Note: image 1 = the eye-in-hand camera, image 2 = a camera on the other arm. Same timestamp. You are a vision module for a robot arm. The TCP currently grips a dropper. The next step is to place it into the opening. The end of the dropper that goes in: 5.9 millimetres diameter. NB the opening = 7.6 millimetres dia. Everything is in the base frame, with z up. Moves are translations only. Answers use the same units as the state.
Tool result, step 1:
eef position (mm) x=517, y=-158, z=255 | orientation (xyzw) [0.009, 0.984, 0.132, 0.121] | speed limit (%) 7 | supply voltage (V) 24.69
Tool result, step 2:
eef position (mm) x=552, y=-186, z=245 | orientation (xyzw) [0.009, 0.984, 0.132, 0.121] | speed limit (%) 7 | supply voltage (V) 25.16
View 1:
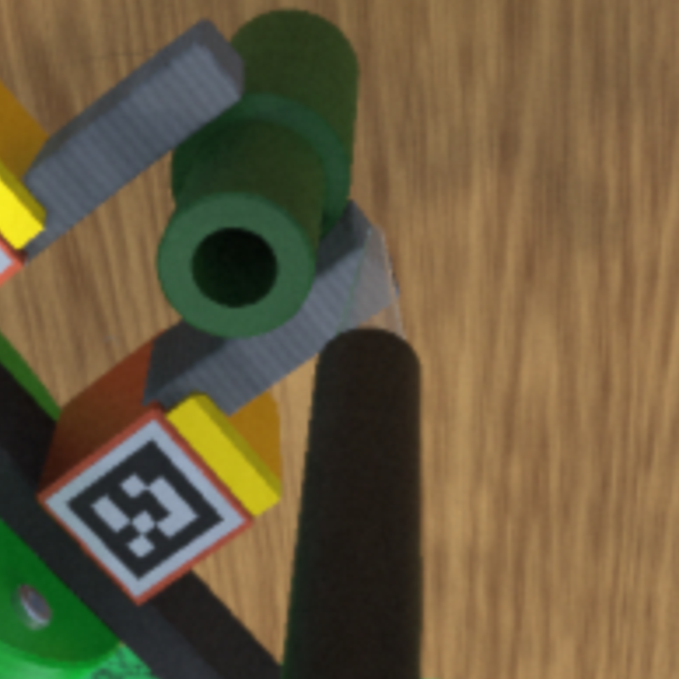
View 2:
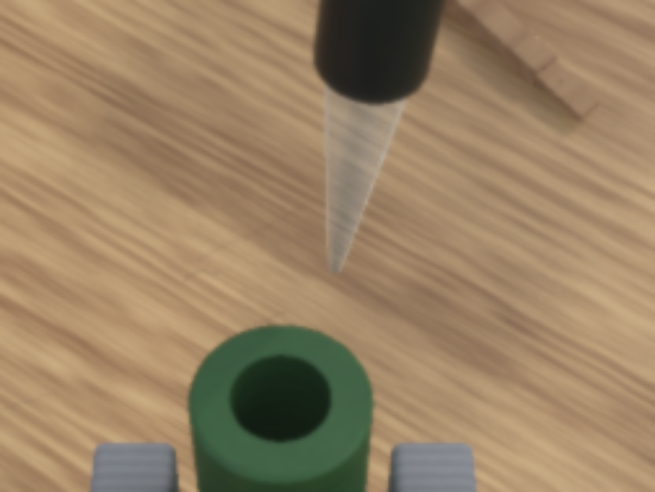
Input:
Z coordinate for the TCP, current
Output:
245
